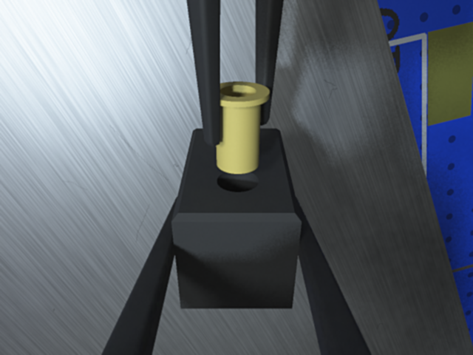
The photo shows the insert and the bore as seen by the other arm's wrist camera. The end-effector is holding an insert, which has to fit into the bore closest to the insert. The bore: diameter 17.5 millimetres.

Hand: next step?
It's lined up and straight, so push it straight in.
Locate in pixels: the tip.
(237, 163)
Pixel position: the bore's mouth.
(237, 180)
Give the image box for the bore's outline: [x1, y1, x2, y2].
[216, 170, 258, 192]
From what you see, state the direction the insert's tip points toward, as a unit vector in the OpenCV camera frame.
[0.00, 0.86, 0.51]
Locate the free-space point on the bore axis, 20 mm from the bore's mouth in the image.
(237, 136)
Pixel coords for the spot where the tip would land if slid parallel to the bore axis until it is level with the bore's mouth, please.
(237, 180)
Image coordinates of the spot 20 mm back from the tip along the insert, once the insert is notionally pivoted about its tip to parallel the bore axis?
(237, 116)
